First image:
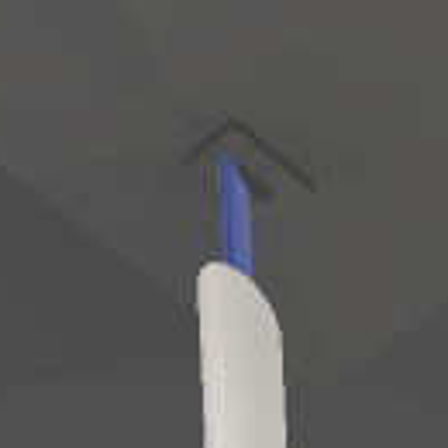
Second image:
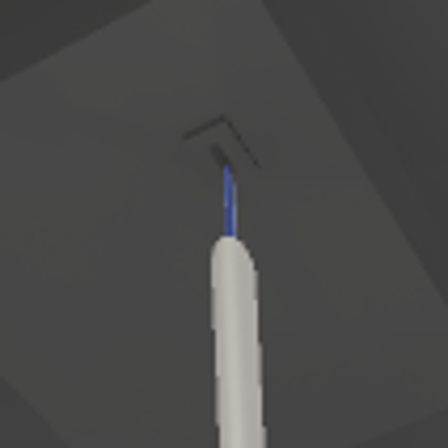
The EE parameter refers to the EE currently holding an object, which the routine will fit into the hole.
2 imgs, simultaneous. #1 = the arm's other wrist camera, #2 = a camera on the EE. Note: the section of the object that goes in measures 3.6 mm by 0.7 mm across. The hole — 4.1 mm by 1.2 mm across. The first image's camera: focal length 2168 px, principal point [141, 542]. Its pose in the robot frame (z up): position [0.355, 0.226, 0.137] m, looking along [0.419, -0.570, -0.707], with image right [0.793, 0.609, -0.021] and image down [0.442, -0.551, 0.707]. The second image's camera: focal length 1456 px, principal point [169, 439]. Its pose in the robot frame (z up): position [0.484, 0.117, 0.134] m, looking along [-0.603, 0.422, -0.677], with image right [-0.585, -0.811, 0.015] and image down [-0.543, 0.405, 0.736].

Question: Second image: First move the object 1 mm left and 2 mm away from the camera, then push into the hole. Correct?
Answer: No. That move goes the wrong way. Turn the object 21 degrees counterclockwise, as seen from its tail end. Shift the object 1 mm left and 2 mm towards the camera. Then push it straight in.
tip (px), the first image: [233, 174]
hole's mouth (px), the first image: [248, 181]
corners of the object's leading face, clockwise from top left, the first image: [216, 156], [226, 152], [249, 191], [239, 195]
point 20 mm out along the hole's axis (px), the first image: [253, 378]
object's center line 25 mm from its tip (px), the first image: [245, 434]
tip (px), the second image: [229, 180]
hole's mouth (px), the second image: [222, 160]
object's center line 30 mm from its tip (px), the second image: [239, 396]
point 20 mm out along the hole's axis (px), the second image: [231, 298]
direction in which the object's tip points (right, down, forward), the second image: [0.00, -0.72, 0.69]
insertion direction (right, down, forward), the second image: [-0.01, -0.74, 0.68]
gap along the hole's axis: 1 mm
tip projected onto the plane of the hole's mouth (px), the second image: [228, 173]
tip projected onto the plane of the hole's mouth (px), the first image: [232, 164]
